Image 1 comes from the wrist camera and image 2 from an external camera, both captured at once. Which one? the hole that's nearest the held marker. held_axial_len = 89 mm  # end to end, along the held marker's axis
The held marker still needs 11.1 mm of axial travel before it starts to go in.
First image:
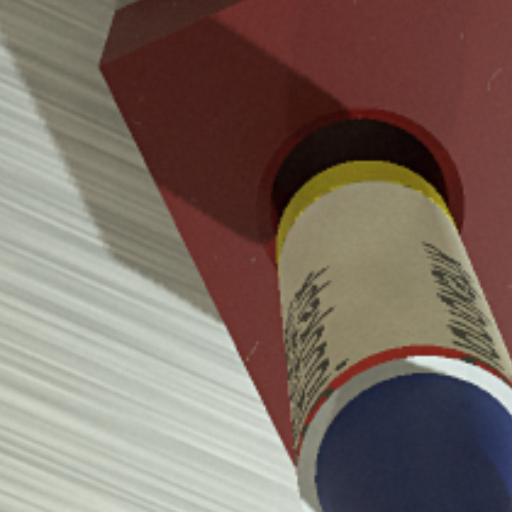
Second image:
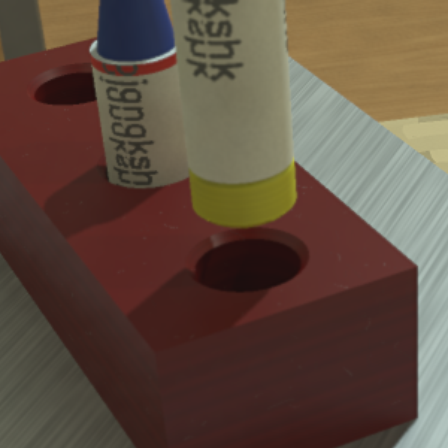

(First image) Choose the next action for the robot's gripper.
It's lined up and straight, so guide it straight in.
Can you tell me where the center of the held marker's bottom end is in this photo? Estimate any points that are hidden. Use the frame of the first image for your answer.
[365, 243]
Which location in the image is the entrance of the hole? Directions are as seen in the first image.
[360, 209]
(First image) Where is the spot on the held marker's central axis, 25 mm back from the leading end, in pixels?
[386, 328]
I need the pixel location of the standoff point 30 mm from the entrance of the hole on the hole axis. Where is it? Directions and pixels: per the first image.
[384, 301]
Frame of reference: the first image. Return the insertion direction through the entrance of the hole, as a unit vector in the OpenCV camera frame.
[0.00, -0.26, 0.97]
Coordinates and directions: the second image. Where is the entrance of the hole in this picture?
[247, 258]
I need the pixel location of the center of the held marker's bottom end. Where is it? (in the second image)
[244, 204]
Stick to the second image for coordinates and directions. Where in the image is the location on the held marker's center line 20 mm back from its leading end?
[235, 96]
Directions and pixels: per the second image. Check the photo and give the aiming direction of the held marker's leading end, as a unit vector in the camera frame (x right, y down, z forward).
[0.08, 0.78, 0.62]
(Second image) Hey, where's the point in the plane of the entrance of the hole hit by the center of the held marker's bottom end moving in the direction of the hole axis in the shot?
[249, 259]
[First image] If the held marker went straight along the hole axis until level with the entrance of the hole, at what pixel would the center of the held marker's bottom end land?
[357, 213]
